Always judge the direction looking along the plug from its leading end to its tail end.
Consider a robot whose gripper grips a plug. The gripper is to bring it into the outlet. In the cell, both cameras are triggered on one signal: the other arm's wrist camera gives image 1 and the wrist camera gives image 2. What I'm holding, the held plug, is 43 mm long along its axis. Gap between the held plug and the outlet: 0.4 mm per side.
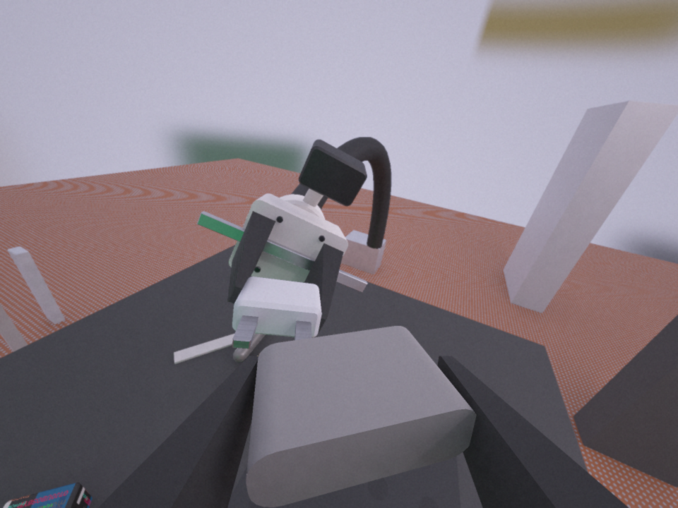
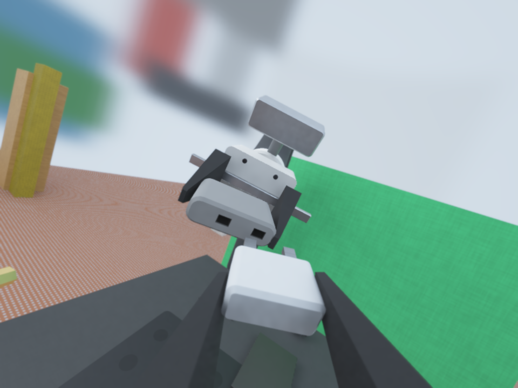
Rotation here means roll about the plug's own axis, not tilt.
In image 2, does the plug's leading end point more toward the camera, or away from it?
away
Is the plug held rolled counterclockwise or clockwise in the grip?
counterclockwise
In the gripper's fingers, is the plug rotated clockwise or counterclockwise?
counterclockwise
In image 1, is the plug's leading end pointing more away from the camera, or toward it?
toward
